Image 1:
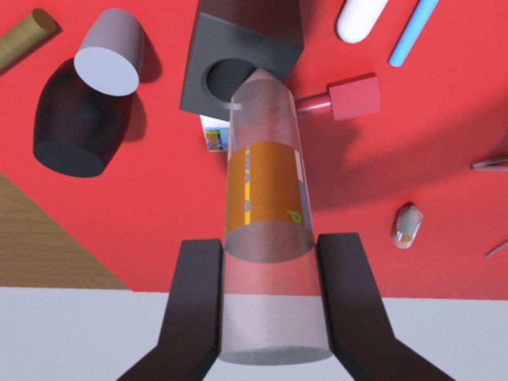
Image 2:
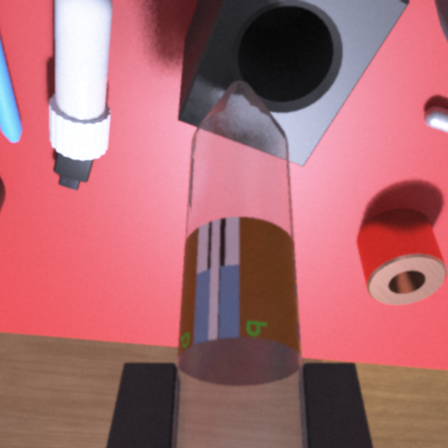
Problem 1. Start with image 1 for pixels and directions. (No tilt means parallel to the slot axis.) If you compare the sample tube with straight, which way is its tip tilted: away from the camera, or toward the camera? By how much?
Away from the camera, 8 degrees

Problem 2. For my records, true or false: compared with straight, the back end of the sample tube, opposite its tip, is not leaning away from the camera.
True

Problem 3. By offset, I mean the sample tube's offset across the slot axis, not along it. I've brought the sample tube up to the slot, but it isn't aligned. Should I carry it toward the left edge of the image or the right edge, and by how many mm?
The left edge, 11.0 mm

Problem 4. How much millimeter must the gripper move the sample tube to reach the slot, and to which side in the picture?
11.0 mm to the left

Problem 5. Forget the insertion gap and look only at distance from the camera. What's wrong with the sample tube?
Too close to the camera.

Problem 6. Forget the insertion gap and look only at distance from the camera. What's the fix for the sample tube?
Move it away from the camera.

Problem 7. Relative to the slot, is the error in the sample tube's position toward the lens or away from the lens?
Toward the lens
